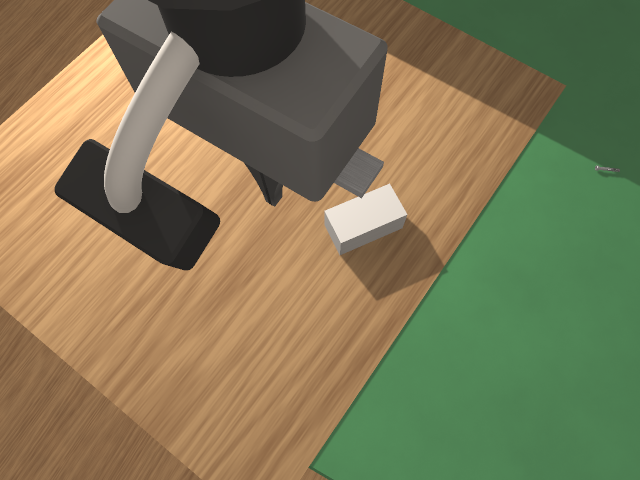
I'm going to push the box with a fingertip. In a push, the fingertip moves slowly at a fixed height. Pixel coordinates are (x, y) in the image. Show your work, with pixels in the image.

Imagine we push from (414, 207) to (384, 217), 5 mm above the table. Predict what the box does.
Center of mass: (364, 219)
The line of the push goes through the center of mass.
That leaves almost no lever to turn it.
Answer: It slides along with almost no turn.
